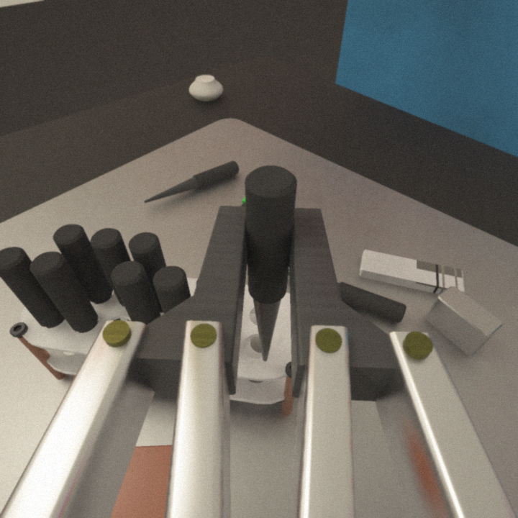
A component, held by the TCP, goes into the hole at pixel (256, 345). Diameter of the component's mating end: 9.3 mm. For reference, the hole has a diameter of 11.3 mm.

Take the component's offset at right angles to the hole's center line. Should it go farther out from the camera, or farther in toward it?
Farther out from the camera, 9.1 mm.
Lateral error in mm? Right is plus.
3.4 mm
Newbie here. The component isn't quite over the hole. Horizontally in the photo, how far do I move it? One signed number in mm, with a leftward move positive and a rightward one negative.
+3.4 mm
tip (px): (265, 359)
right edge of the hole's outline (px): (270, 346)
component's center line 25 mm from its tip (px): (266, 324)
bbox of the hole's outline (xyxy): [243, 333, 270, 358]
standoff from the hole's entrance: 6.2 mm
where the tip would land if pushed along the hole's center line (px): (264, 366)
